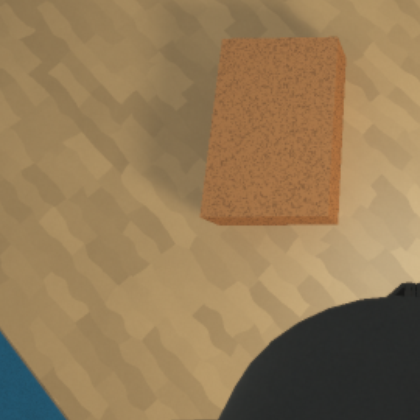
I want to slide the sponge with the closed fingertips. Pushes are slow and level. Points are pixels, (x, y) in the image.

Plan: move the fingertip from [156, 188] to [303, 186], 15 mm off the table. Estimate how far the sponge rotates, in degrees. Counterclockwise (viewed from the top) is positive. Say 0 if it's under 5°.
43
